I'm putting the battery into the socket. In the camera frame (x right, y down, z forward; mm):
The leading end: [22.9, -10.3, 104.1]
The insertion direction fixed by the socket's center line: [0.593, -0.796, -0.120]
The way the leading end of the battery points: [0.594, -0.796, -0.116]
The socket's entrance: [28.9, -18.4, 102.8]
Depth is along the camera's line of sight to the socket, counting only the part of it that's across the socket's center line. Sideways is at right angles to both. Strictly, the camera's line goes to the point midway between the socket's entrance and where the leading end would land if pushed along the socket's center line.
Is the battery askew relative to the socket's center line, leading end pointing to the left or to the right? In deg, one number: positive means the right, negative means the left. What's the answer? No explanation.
0
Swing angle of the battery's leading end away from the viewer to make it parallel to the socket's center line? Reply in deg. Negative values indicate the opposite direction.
0
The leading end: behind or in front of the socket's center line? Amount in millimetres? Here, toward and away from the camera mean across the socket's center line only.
0 mm
